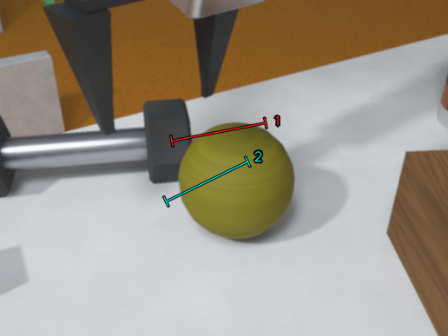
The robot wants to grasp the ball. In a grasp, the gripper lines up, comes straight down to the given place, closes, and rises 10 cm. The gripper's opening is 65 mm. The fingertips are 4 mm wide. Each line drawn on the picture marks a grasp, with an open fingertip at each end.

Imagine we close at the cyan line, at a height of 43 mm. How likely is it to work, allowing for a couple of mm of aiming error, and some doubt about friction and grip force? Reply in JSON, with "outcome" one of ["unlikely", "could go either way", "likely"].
{"outcome": "unlikely"}
